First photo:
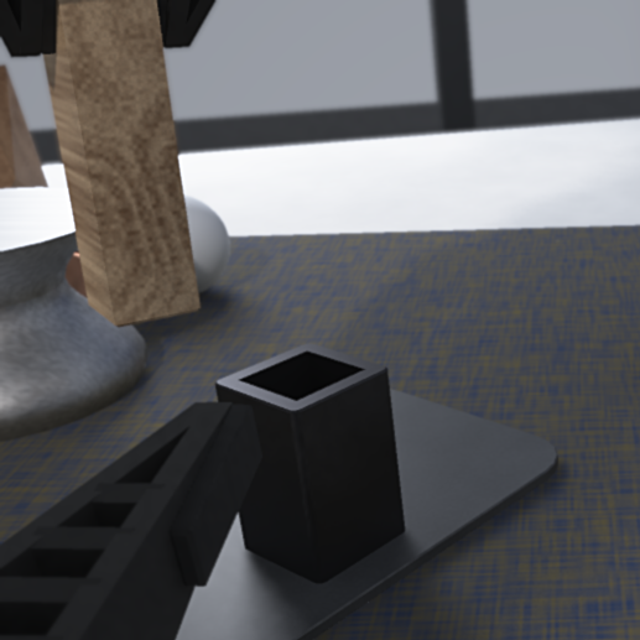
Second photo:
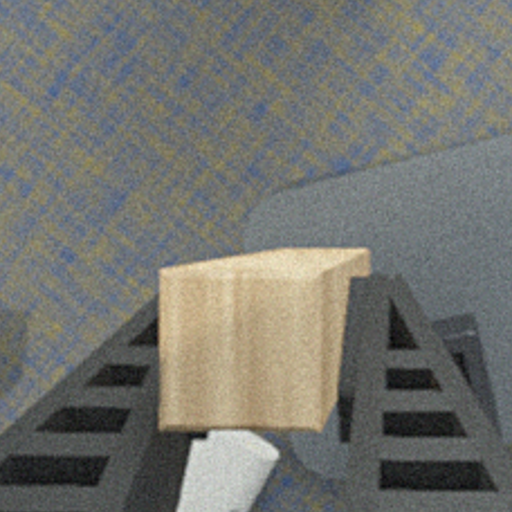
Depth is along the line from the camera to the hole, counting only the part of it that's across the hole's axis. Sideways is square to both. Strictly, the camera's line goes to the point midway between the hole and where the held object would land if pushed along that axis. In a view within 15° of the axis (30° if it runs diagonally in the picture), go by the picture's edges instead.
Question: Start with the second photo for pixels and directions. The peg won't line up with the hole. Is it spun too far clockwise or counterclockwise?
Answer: It's spun 14° too far clockwise.

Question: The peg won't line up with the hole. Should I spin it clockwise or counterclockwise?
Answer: Spin it 14° counterclockwise.

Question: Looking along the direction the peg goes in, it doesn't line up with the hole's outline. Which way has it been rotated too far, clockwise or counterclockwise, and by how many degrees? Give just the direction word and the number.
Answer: clockwise 14

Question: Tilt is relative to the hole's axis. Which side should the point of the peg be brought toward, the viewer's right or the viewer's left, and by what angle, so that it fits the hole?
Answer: The viewer's right, 2°

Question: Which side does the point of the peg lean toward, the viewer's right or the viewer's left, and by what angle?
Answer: The viewer's left, 2°

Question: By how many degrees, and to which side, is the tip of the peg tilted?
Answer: 2° to the left

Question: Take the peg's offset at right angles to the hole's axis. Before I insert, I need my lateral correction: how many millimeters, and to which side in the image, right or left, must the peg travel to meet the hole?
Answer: 19.0 mm, right

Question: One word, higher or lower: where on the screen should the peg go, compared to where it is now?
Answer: lower

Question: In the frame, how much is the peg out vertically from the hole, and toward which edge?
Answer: 22.7 mm, toward the top edge
